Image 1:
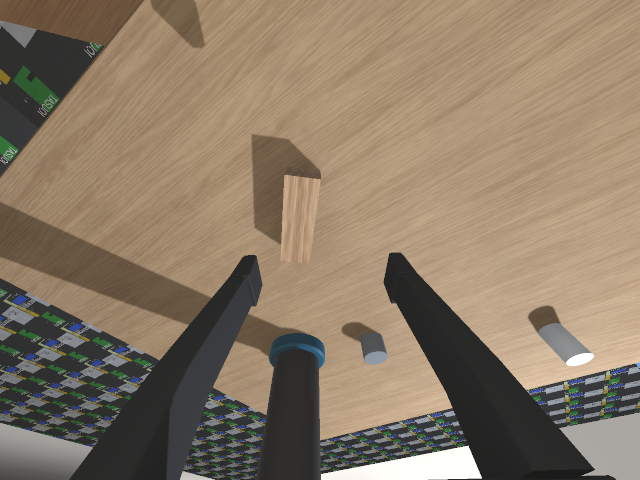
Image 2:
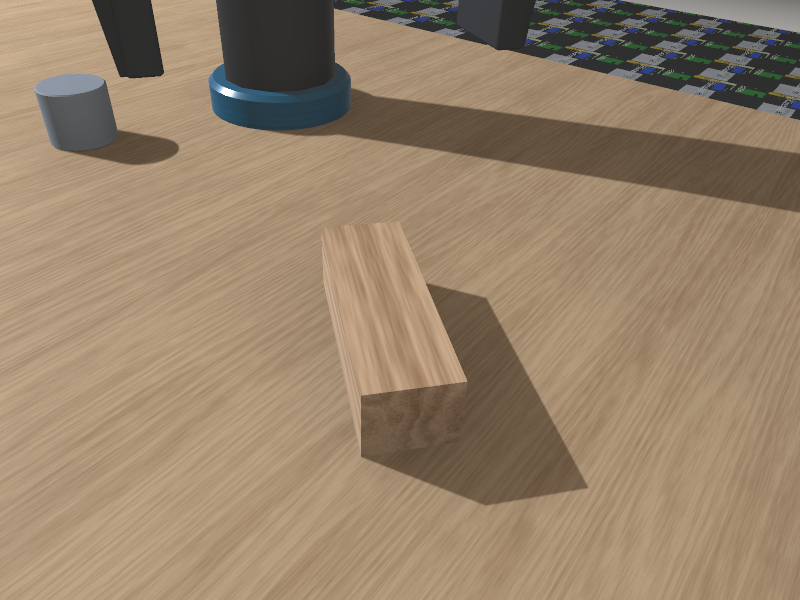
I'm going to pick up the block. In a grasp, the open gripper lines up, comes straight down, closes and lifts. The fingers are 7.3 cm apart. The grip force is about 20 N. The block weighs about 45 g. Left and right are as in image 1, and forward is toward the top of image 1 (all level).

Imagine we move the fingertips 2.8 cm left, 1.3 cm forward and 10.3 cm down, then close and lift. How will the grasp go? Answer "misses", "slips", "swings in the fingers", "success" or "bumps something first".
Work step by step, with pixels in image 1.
Open fingertips: (251, 188) and (329, 187)
Their height above the table: 0.9 cm
Way in: clear.
The fingers overlap it by 1.7 cm from their tips.
Width at the pads: 3.0 cm
Once gripped, the pads press on it head-on.
Weight: about 45 g
Center of mass: (299, 218), 3.1 cm horizontally from the middle of where it's gripped
The pads can hold that.
Answer: success

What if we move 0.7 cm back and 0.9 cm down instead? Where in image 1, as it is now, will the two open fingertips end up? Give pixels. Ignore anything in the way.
(264, 269) and (380, 267)

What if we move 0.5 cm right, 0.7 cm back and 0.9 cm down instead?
(272, 270) and (387, 268)

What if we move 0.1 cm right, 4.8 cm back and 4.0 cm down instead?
(279, 283) and (364, 281)

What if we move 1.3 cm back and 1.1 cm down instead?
(266, 274) and (378, 272)
